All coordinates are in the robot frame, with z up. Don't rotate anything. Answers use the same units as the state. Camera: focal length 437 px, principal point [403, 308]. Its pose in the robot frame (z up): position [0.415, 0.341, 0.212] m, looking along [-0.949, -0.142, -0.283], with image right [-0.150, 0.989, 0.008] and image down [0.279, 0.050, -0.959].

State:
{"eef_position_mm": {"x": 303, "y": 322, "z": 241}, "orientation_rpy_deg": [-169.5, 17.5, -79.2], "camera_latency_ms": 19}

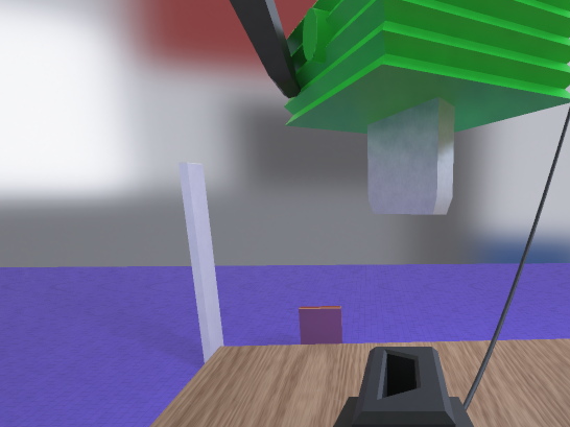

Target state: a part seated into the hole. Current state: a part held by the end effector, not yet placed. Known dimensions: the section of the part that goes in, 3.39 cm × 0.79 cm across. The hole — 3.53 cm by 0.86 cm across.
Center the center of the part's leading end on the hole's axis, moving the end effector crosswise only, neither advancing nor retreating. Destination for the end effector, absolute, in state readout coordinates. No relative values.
{"x": 300, "y": 318, "z": 241}

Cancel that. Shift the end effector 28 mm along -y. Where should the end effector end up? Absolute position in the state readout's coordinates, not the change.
{"x": 303, "y": 294, "z": 241}

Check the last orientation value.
[-169.5, 17.5, -79.2]
